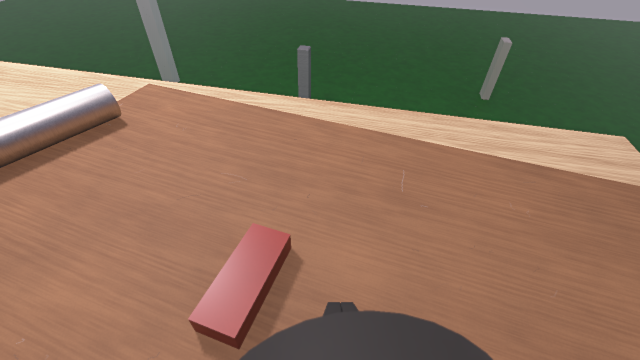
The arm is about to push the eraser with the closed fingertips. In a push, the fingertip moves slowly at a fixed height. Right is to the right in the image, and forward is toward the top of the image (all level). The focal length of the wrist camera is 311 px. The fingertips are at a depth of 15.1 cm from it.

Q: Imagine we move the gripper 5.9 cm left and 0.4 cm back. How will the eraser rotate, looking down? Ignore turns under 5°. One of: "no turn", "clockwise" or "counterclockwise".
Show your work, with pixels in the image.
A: The push goes from (340, 309) to (216, 315).
In the image, it goes mostly left.
The center of mass is at (246, 278).
The push's line passes below the center of mass.
Pushing left, below the center of mass, turns it clockwise.
Answer: clockwise

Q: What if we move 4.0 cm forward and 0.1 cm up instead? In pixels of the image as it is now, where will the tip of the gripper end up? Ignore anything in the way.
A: (336, 240)
